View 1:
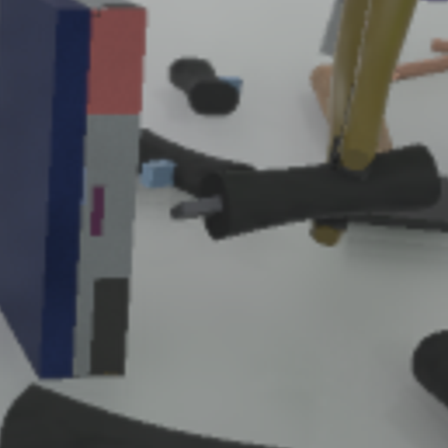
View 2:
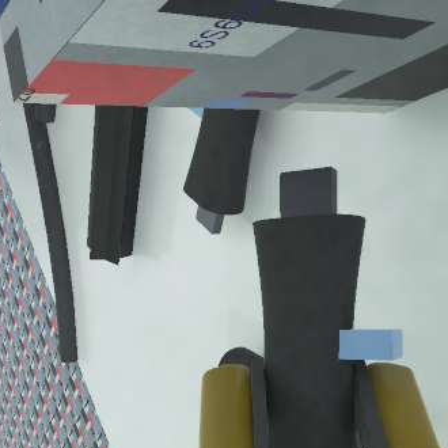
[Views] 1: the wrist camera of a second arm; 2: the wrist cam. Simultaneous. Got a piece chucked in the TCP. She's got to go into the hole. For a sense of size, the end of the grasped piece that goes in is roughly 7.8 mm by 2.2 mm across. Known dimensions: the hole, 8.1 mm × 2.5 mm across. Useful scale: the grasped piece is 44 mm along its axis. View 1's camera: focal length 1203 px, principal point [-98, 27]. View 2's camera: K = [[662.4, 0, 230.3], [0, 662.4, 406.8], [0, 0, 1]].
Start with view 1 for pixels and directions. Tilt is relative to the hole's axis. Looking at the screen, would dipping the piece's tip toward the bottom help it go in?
No

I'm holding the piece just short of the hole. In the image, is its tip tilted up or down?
Down

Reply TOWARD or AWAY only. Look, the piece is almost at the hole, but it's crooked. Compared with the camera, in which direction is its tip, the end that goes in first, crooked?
AWAY

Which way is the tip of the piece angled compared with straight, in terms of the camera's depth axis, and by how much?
Away from the camera, 4°

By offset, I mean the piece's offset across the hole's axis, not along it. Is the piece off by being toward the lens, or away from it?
Toward the lens, 4.6 mm.

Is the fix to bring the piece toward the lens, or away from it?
Away from the lens, 4.6 mm.
